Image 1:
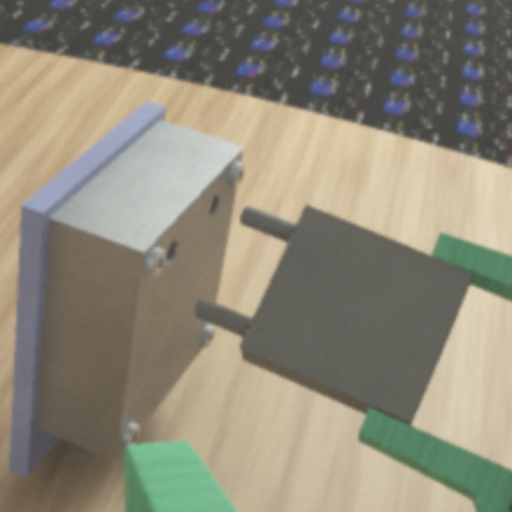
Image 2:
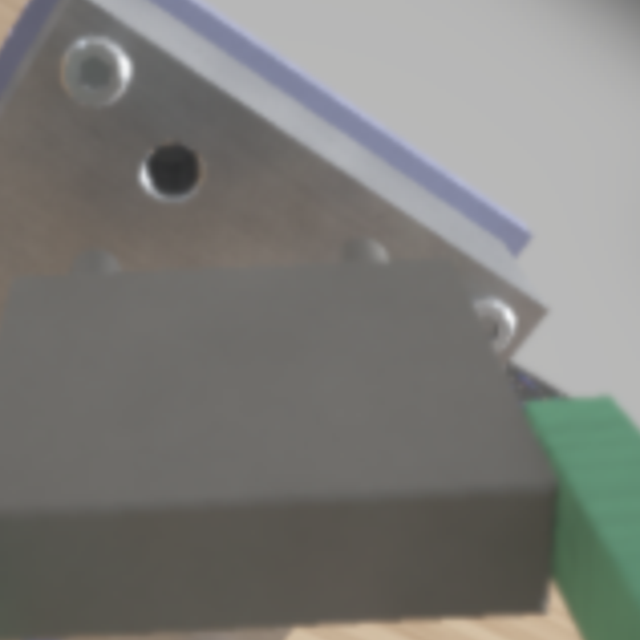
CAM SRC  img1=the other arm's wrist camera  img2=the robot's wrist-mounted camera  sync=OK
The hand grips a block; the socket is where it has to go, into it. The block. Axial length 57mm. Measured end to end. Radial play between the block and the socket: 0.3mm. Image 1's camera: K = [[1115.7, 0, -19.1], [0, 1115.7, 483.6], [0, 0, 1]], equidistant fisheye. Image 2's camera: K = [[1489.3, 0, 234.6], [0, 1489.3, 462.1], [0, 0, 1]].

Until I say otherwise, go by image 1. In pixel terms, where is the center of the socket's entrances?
(194, 227)
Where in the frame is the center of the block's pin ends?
(220, 259)
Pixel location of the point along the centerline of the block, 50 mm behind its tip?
(413, 341)
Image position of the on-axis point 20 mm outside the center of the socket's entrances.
(269, 255)
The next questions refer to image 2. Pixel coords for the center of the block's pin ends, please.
(228, 265)
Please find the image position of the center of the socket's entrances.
(277, 239)
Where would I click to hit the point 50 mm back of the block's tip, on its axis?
(253, 514)
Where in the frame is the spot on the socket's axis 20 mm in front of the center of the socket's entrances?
(295, 304)
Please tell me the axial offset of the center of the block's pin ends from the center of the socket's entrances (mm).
9.6 mm
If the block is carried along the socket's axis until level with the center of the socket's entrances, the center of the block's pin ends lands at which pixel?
(223, 236)
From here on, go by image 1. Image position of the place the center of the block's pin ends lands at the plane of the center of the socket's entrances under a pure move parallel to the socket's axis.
(184, 246)
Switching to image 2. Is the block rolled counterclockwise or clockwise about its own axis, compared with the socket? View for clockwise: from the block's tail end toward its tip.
counterclockwise
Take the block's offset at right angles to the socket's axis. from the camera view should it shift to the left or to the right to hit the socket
to the right
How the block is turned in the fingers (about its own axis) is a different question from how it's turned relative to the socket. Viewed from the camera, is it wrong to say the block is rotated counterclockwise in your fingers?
Yes
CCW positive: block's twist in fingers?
-2°
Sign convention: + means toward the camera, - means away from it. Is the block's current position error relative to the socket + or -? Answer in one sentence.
The error is +.
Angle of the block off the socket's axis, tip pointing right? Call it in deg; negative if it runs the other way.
1
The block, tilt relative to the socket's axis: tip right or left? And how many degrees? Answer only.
right, 1 deg
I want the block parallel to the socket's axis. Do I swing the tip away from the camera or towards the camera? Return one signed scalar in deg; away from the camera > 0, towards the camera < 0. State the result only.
1
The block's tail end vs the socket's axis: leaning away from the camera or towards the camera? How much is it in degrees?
away, 1 deg
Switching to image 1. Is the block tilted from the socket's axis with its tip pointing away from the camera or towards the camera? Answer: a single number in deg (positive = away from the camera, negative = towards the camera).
-1
